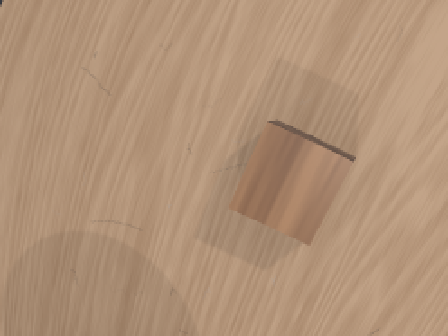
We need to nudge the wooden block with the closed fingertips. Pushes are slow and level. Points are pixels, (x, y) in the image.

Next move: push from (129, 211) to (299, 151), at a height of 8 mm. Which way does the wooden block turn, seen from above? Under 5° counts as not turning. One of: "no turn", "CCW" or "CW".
CW

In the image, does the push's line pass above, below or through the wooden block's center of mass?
Above it

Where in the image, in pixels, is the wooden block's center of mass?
(293, 180)

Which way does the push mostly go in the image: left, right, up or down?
right
